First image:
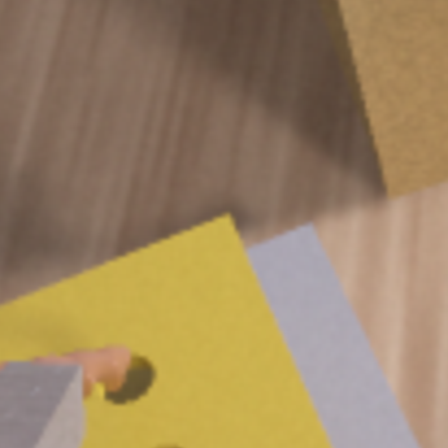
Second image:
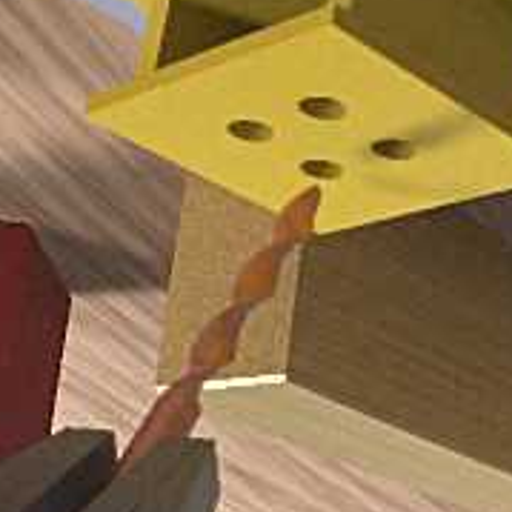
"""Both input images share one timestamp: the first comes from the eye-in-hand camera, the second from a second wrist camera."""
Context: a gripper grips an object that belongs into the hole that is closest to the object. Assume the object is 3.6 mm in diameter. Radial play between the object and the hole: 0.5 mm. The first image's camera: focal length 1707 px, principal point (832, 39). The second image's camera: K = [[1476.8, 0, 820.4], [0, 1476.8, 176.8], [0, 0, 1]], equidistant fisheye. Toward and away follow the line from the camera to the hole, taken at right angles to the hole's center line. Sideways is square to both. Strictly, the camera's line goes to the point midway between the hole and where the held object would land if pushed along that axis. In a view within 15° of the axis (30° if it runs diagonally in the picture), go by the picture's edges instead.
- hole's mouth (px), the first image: (126, 379)
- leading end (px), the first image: (115, 367)
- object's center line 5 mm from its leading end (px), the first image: (100, 371)
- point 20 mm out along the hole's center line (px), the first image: (53, 238)
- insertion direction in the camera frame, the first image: [-0.04, 0.66, 0.75]
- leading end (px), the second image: (312, 199)
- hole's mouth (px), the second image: (322, 169)
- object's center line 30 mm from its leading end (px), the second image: (177, 409)
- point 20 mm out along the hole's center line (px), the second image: (297, 373)
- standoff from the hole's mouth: 3.5 mm
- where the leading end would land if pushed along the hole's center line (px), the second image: (317, 165)
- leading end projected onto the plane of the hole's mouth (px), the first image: (127, 389)
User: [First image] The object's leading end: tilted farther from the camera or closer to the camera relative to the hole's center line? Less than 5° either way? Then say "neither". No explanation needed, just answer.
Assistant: farther
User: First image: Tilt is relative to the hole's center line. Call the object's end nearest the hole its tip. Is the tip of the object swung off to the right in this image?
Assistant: Yes.
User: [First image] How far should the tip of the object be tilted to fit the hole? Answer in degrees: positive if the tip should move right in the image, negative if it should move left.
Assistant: -12.5°
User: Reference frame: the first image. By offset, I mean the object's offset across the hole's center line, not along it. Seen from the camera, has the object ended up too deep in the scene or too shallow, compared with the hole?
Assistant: Too shallow
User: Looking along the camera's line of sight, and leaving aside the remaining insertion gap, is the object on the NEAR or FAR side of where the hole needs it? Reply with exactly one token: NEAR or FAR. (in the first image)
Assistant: NEAR
